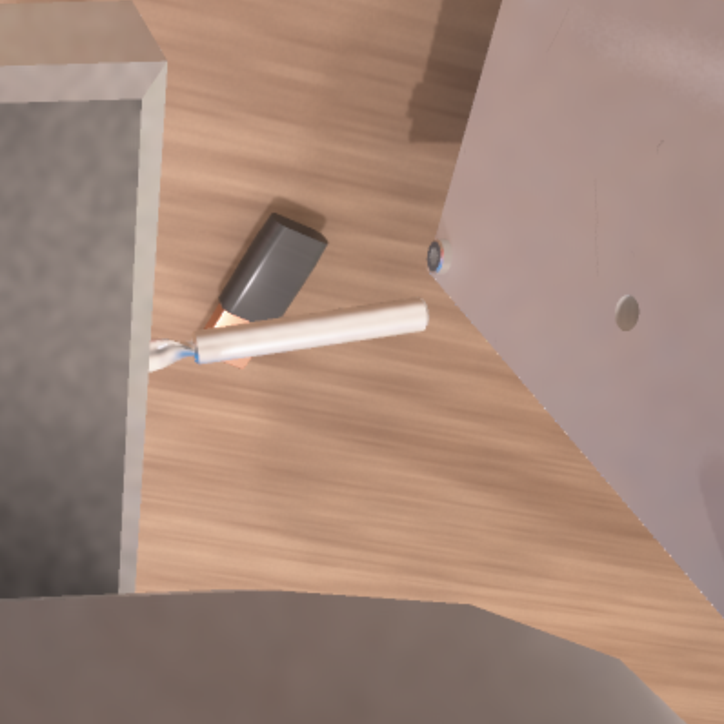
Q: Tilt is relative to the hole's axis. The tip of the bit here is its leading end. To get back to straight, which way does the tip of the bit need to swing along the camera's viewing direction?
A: Away from the camera
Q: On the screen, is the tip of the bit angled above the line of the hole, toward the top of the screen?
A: Yes
